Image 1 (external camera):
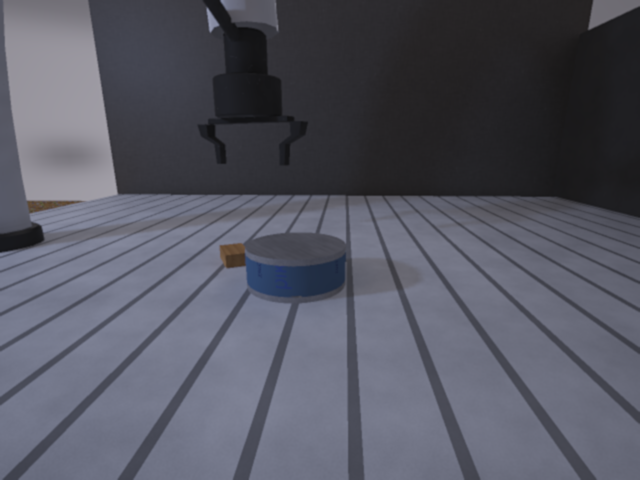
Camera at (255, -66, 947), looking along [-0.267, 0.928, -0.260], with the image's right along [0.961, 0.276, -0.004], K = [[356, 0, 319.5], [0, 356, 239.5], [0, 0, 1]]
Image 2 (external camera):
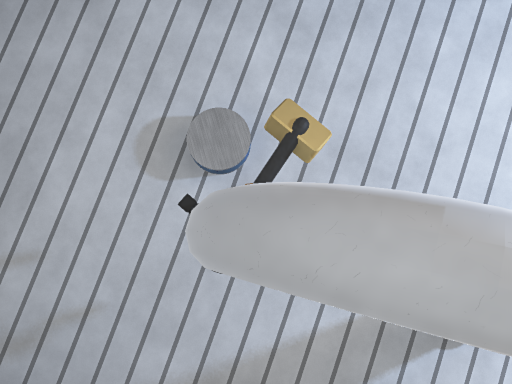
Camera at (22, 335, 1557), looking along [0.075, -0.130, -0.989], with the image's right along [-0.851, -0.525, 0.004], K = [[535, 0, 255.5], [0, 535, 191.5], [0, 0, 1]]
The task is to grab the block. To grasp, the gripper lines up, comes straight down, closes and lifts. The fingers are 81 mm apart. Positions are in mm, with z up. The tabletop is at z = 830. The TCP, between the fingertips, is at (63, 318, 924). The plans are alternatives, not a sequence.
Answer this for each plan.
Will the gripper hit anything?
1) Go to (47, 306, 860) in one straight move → No
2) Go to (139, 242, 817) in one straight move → Yes
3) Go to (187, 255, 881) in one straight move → No
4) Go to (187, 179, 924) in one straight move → No
